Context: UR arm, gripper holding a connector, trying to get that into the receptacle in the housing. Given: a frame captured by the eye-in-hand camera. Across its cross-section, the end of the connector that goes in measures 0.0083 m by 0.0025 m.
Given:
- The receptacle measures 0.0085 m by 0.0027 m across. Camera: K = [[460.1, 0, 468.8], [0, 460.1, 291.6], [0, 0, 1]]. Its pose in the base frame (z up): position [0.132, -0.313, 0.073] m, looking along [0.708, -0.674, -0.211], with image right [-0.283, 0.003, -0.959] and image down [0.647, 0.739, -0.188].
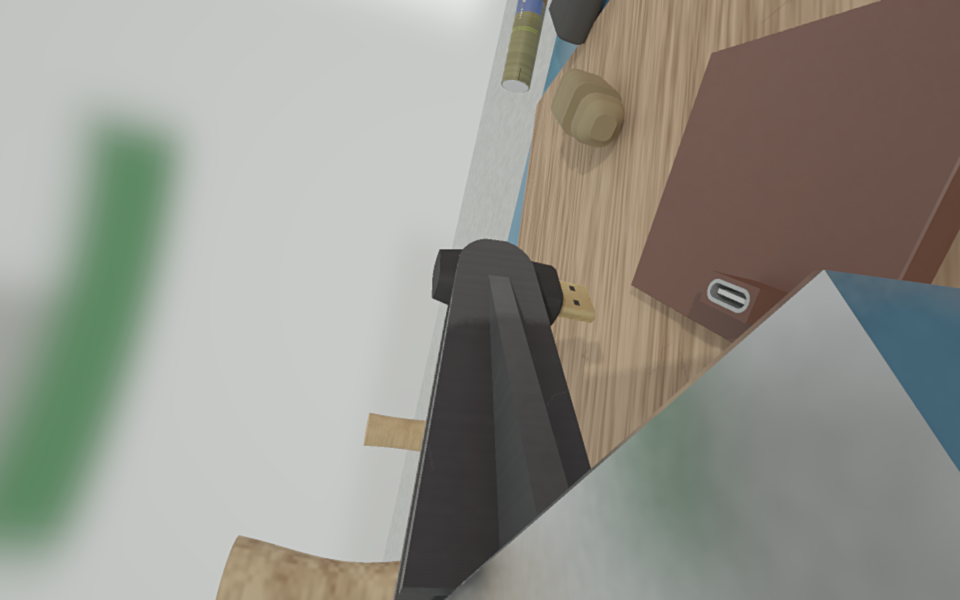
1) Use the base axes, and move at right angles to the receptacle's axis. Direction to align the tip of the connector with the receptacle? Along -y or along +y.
+y

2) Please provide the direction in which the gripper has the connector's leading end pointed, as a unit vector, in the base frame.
[0.00, 0.00, -1.00]

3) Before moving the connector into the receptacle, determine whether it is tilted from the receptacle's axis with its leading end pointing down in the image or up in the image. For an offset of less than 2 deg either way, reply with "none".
none

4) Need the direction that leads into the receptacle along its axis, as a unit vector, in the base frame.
[0.00, 0.00, -1.00]

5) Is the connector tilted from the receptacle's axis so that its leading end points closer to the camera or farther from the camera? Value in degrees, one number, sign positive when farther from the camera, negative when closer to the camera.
0

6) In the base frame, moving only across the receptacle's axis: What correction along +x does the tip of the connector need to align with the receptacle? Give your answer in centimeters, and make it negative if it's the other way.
-0.9

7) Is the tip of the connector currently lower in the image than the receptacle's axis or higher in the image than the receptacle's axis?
Lower

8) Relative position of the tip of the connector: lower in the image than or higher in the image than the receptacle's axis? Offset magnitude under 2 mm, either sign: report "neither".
Lower

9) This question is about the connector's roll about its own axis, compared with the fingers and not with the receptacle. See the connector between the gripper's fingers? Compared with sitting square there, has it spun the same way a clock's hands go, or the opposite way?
It has spun the opposite way to a clock's hands, by 9°.

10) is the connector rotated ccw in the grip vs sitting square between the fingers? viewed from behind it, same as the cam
yes

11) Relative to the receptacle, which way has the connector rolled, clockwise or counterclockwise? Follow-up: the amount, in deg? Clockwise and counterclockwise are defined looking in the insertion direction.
Clockwise, 25 deg

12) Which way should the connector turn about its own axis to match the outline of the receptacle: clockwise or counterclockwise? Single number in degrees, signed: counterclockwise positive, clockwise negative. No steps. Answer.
25

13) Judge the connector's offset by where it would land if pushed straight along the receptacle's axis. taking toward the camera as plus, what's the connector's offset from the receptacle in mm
-7 mm

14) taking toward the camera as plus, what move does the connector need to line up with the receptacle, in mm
+7 mm
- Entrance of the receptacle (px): (727, 295)
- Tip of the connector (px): (588, 304)
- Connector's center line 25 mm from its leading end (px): (449, 276)
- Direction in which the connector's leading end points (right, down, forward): [0.96, 0.19, 0.21]
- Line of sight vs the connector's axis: 63 deg
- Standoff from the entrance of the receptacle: 2.1 cm
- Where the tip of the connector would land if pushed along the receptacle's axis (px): (690, 324)
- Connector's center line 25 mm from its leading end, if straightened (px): (449, 276)
